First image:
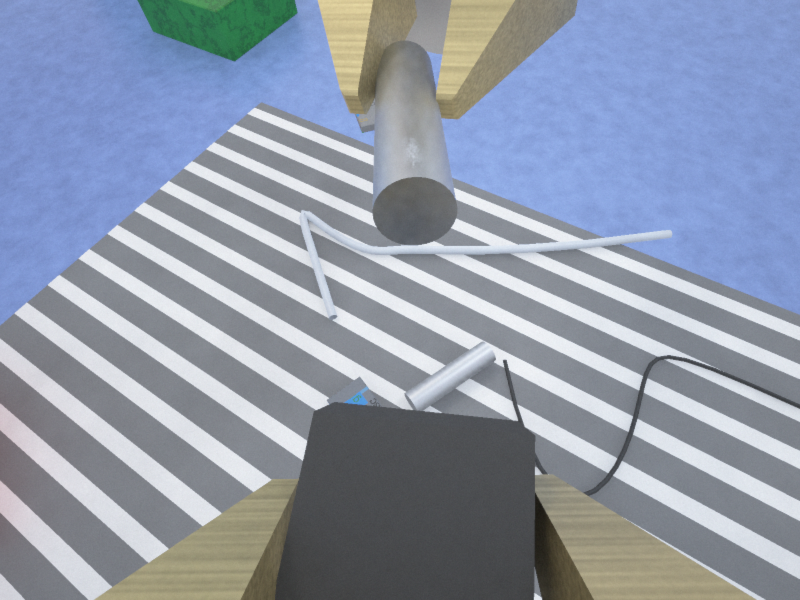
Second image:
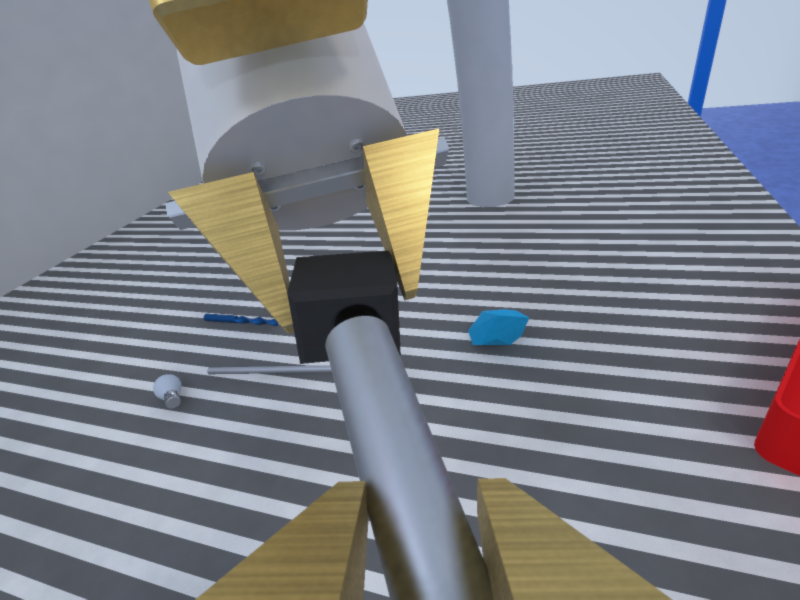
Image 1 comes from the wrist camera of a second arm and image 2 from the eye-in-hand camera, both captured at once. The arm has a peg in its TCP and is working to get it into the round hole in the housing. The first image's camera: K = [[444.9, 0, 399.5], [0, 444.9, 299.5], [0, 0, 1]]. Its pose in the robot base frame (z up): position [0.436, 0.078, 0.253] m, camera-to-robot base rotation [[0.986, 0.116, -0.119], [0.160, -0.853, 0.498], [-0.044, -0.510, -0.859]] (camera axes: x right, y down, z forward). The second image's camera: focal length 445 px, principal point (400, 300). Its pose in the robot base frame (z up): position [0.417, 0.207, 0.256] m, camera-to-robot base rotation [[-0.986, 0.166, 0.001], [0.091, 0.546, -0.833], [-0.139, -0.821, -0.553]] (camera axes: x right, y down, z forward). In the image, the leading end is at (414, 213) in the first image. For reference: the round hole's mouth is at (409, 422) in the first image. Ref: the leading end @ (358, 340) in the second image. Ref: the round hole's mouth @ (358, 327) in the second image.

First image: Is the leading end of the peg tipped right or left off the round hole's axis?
right
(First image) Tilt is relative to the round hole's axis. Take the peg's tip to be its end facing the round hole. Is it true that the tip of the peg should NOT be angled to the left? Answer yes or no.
no
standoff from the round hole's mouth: 31.9 mm
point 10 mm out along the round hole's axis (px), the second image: (359, 346)
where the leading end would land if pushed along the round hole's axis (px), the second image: (356, 278)
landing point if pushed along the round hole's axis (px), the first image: (387, 397)
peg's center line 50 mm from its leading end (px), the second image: (440, 587)
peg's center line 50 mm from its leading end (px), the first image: (405, 86)
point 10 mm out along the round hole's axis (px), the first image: (416, 367)
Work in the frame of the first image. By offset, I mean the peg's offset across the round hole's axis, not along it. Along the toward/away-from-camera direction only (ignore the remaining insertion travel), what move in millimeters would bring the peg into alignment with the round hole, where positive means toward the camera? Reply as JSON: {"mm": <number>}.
{"mm": -16.0}
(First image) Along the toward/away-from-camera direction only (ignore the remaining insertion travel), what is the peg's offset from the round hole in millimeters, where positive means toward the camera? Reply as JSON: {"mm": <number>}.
{"mm": 16.0}
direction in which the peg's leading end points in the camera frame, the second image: [-0.30, -0.64, 0.70]
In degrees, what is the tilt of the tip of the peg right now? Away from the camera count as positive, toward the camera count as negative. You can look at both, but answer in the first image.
-16°
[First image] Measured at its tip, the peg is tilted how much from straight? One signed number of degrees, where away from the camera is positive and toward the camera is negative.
-16°
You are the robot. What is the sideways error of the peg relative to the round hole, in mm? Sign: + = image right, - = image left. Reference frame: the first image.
-3.9 mm
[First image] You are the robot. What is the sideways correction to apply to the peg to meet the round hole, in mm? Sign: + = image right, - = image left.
+3.9 mm
